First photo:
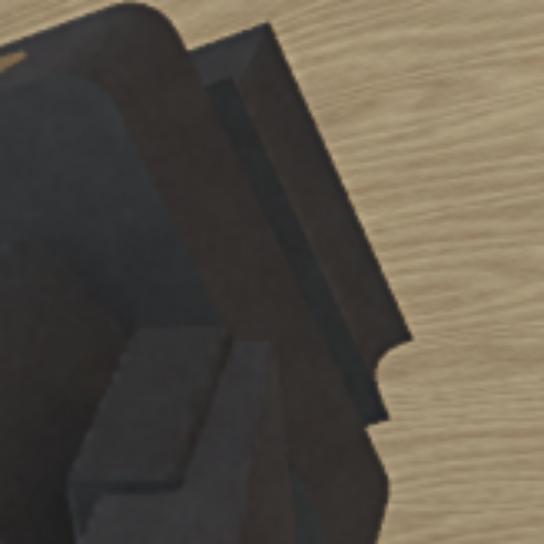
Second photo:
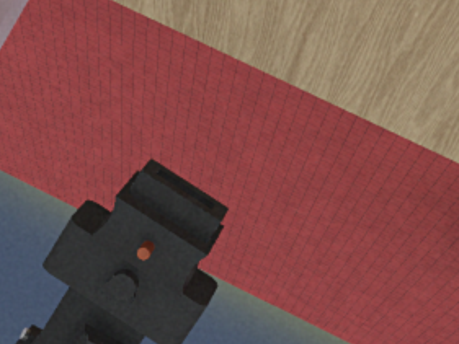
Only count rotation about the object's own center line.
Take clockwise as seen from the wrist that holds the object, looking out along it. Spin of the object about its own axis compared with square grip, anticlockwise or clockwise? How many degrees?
Anticlockwise, 19°
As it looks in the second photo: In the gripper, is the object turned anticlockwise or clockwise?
Clockwise
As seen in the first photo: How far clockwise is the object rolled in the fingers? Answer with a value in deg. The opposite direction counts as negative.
-19
